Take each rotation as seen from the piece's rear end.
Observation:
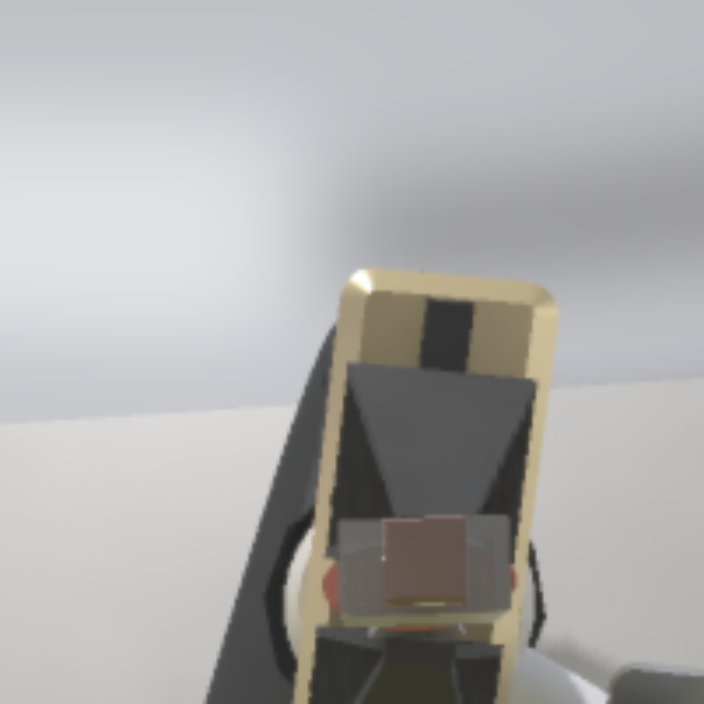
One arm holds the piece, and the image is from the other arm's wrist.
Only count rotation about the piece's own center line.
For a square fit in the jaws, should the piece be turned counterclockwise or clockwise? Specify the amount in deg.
Counterclockwise, 8.1°
